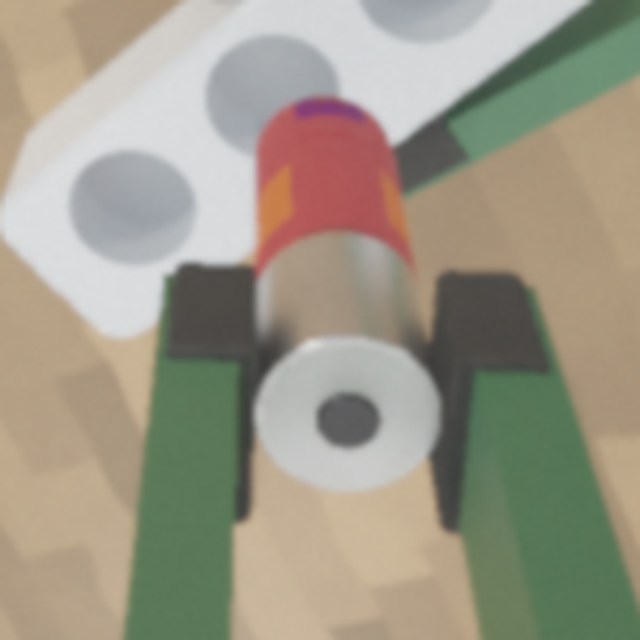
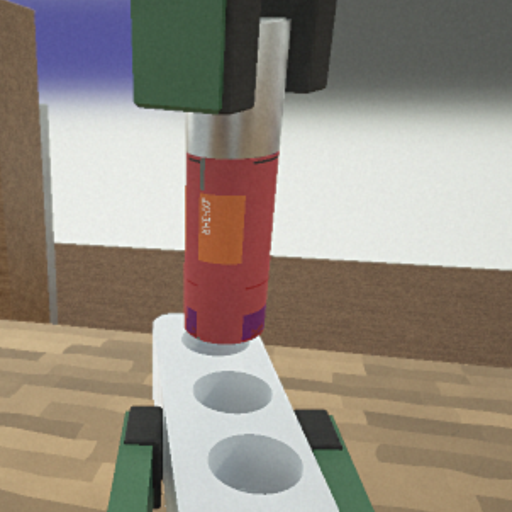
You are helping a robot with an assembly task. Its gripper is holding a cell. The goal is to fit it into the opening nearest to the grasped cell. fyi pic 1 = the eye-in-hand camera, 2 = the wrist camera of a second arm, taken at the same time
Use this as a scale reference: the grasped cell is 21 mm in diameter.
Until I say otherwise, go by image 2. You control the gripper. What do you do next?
Shift the cell 3.6 mm right and 7.1 mm farther from the camera. Then slide it straight in.
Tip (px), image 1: (323, 157)
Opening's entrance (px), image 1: (272, 98)
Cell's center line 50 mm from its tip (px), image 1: (339, 325)
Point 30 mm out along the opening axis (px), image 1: (271, 174)
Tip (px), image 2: (223, 326)
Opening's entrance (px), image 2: (232, 391)
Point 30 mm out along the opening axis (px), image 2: (239, 296)
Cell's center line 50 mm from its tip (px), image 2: (233, 124)
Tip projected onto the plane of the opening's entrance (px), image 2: (218, 403)
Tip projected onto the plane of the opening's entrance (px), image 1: (320, 96)
